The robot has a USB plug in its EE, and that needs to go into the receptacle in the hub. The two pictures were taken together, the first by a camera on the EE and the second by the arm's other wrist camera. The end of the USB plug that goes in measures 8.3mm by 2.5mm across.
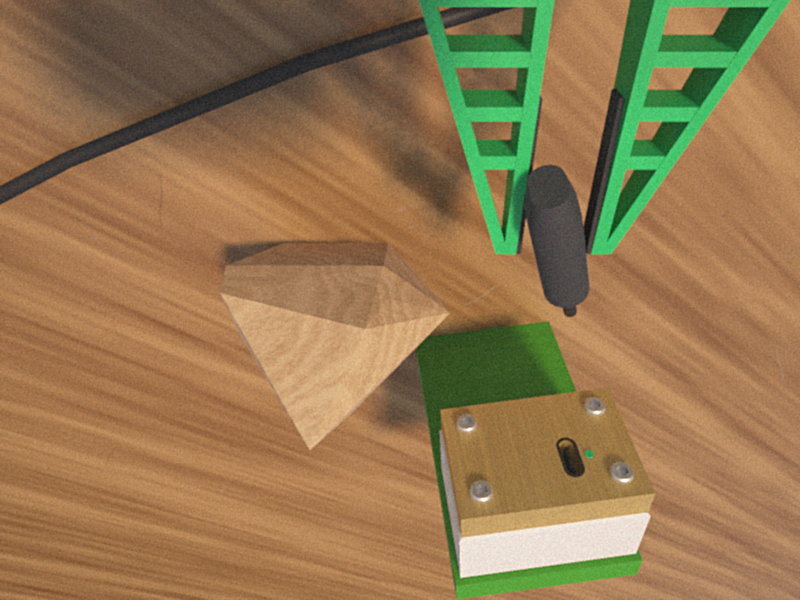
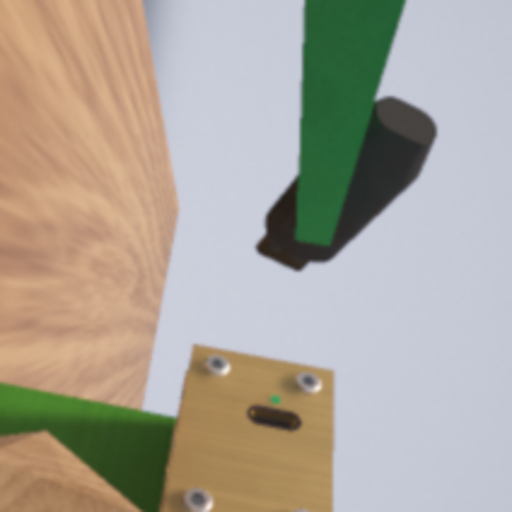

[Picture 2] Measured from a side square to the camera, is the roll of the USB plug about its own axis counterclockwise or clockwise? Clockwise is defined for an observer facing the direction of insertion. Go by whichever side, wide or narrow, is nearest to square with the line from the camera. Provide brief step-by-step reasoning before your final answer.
Across its tip, its midline runs from (255, 246) to (302, 268)
Square to the camera, that would run from (259, 239) to (299, 275)
So it's rolled about 21° counterclockwise
Answer: Counterclockwise
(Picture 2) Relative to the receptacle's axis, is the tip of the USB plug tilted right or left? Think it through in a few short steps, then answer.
Tip at (279, 257)
30 mm back along its center line: (385, 142)
If it were straight, that would be at (325, 85)
The difference has a component of 73.7 px right
At about 8.24 px/mm, that's 73.7 / 8.24 = 8.9 mm
Its back end leans asin(8.9 / 30) = 17° that way, so its tip points left
Answer: Left
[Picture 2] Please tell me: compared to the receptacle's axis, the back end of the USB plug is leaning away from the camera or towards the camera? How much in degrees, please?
13 degrees towards
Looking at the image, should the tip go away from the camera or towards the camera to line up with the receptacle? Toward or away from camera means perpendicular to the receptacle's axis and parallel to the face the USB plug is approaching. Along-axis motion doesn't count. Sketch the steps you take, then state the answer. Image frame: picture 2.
Picture 2: tip at (279, 257), receptacle at (274, 418)
Picture 1: tip at (567, 298), receptacle at (570, 456)
Let g be the gap along the axis, d the offset away from picture 2's camera, and s the offset to the right in picture 2
s ≈ -6.9 mm
In picture 2 it looks 23.3 mm out along the axis: 0.62 g + 0.78 d + 0.03 s = 23.3
In picture 1 it looks -5.9 mm across the axis (right is positive): 0.96 d + 0.29 s = -5.9
Solving: g = 43.0 mm, d = -4.1 mm
Answer: Away
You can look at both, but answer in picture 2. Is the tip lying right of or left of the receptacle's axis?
Left
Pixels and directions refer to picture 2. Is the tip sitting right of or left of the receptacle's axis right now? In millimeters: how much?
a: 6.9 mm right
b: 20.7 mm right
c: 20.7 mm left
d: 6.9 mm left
d
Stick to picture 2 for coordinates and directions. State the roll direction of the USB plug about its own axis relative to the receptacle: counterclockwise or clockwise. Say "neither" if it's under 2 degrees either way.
Clockwise
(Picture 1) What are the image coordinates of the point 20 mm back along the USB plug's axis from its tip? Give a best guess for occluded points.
(557, 241)
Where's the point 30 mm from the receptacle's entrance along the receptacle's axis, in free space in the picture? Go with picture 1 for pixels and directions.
(586, 371)
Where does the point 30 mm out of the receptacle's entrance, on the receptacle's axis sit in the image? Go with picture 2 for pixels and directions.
(309, 311)
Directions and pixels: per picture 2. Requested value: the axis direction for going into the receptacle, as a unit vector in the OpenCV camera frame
[-0.07, 0.72, 0.69]
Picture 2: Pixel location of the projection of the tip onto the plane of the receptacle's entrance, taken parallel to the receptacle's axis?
(234, 422)
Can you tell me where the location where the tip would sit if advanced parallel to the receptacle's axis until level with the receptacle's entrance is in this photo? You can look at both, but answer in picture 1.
(548, 431)
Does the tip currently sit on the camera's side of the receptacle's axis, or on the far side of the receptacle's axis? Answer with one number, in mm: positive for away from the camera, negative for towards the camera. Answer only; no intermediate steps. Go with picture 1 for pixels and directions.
5.6
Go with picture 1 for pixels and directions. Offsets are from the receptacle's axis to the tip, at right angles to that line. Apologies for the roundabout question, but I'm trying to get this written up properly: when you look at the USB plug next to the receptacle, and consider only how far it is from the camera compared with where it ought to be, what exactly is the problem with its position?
It's too far from the camera
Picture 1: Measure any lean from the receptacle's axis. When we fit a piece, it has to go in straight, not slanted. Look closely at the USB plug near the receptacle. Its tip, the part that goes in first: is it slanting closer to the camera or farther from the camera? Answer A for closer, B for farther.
B
